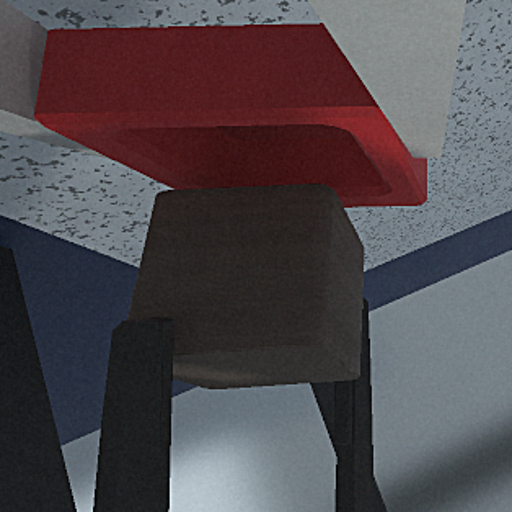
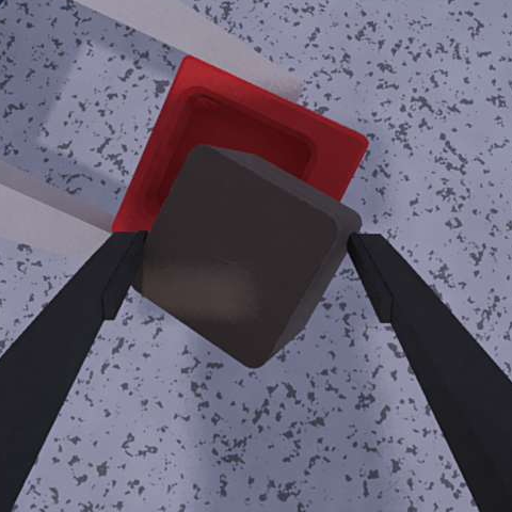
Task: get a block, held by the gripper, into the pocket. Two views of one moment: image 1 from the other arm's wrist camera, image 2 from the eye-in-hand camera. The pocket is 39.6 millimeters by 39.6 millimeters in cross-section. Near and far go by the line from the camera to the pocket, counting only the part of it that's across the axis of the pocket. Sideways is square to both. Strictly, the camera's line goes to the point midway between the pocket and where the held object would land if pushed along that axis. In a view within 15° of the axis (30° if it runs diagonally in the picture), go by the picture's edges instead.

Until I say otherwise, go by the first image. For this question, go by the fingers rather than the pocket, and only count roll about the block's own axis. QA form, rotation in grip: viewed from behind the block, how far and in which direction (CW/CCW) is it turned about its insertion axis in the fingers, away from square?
28.8° CW

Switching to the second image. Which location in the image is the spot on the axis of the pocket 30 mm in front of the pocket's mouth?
(200, 195)

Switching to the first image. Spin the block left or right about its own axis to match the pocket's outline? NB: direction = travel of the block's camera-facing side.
Left

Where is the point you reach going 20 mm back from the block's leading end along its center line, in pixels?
(264, 302)

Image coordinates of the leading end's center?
(273, 225)

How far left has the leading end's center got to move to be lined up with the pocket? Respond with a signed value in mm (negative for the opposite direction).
0.5

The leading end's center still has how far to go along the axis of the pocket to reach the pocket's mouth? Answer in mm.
7.2 mm

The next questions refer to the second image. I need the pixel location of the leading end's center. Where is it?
(272, 243)

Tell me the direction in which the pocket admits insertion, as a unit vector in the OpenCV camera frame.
[0.16, -0.15, 0.98]

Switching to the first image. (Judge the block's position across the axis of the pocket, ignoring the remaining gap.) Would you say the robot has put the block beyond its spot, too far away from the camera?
Yes

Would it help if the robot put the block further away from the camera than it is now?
No

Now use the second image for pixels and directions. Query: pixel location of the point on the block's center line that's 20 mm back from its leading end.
(249, 249)

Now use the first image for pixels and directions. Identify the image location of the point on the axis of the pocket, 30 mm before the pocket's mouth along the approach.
(266, 311)

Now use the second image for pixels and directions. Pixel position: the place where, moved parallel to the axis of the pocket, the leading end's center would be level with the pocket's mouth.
(274, 237)

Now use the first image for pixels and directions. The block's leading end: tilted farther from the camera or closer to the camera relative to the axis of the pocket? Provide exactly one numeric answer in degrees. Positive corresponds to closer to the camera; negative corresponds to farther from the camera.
-12.8

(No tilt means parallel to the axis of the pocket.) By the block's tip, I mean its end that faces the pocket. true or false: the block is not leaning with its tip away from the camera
false

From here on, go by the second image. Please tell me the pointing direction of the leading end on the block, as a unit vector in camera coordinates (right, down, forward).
[0.33, 0.00, 0.94]

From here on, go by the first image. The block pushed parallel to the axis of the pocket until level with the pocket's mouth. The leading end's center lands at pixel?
(275, 197)

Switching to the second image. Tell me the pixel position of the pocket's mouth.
(223, 180)

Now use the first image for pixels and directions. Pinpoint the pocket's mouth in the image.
(275, 169)
